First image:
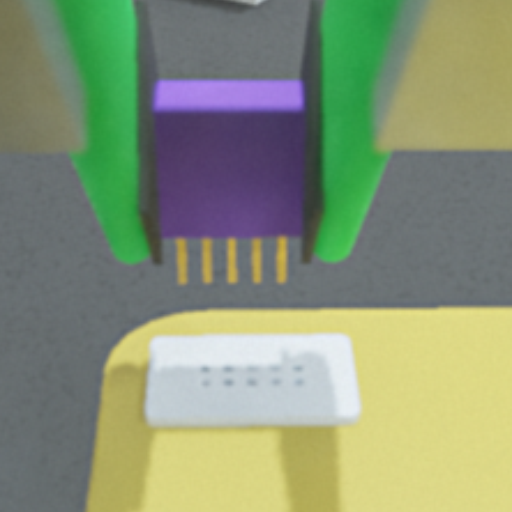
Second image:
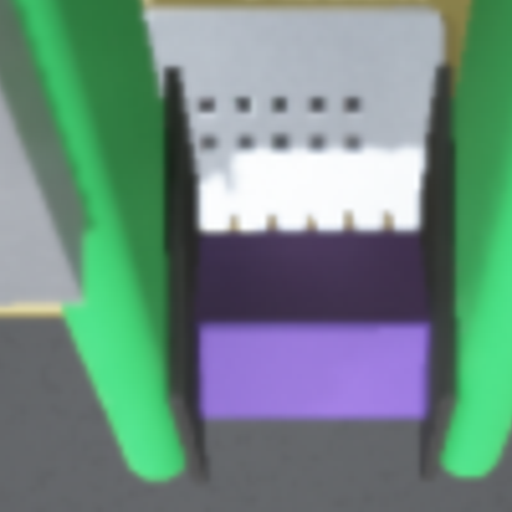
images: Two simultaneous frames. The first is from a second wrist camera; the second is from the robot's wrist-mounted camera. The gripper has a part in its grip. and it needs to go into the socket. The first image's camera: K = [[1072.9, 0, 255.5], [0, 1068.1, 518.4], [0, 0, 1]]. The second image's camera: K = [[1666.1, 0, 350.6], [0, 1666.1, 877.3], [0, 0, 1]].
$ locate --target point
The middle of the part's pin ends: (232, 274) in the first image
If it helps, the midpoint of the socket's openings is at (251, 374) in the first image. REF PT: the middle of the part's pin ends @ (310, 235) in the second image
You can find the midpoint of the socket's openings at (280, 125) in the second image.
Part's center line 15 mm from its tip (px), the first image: (230, 134)
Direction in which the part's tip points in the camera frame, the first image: [0.00, 0.72, 0.69]
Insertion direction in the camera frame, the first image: [0.00, 0.72, 0.69]
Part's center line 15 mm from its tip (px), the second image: (312, 341)
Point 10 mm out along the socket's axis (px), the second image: (279, 183)
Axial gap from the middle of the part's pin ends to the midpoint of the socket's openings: 10.5 mm
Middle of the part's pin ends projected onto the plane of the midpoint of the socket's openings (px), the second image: (309, 172)
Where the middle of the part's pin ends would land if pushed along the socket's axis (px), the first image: (233, 357)
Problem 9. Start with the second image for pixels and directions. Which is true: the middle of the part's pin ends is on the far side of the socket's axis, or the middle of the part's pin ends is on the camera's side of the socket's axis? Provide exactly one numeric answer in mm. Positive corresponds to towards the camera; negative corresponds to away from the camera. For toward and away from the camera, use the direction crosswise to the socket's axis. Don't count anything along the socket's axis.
-3.3
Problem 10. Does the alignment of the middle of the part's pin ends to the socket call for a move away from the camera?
No
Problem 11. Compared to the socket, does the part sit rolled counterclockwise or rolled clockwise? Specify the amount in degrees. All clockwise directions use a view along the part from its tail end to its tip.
0°
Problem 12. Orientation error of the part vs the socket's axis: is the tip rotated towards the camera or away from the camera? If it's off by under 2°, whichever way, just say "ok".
ok
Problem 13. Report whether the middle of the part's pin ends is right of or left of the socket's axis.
Right
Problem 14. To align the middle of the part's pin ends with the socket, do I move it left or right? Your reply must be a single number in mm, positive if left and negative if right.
2.0
